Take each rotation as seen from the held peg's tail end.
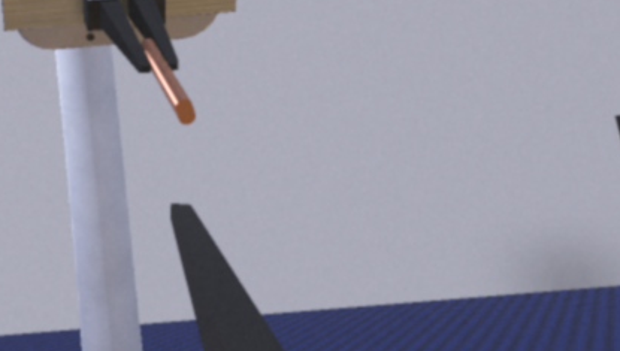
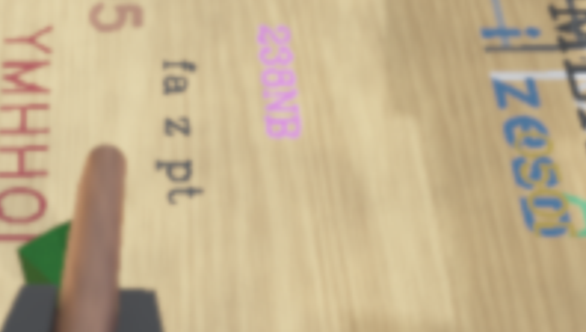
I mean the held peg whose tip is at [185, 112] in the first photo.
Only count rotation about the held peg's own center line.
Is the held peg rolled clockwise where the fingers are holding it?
Yes

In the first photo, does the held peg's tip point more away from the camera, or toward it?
Toward
